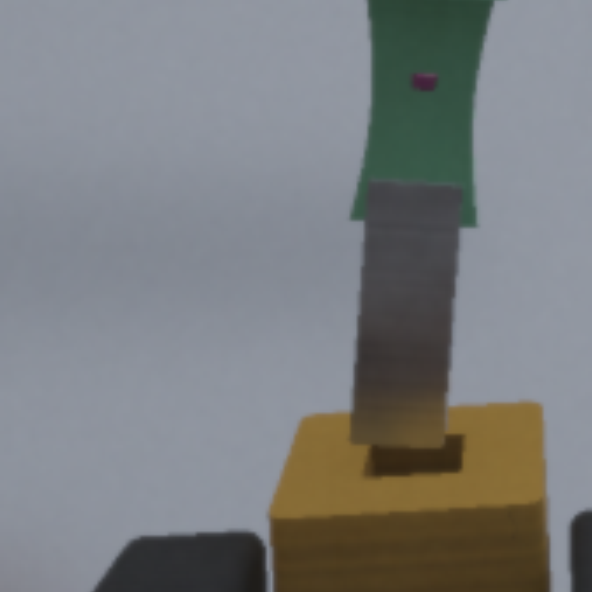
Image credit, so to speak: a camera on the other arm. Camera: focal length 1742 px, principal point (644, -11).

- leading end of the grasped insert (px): (399, 433)
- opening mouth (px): (414, 455)
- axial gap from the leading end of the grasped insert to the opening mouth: 1 mm
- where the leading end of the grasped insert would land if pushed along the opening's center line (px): (400, 453)
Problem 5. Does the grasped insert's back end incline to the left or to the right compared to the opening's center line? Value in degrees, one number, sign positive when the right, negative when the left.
7
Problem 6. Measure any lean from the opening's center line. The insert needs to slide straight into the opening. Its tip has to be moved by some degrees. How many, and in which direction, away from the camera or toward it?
5 degrees, away from the camera.
